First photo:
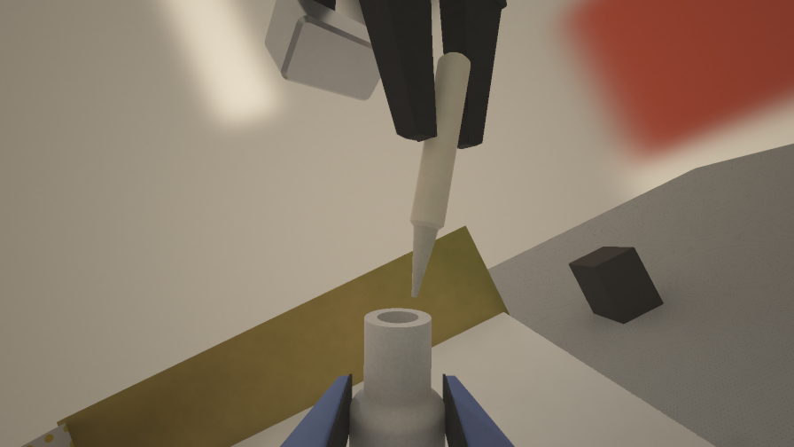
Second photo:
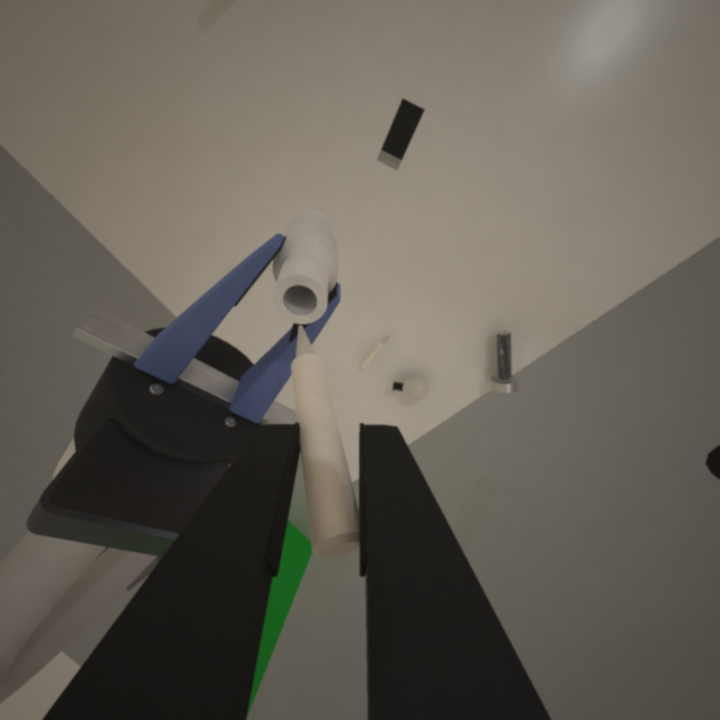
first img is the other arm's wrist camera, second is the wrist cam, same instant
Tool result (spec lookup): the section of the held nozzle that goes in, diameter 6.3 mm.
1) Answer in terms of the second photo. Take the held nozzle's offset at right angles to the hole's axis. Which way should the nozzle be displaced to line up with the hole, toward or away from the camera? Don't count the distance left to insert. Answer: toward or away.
toward

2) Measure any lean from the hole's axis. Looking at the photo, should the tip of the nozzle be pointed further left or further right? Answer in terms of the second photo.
It should be pointed further right.

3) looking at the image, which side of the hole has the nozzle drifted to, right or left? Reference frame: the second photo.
right

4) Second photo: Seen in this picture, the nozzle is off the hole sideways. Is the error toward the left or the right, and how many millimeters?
Toward the right, 1 mm

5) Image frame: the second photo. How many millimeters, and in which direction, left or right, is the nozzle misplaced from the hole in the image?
1 mm, right
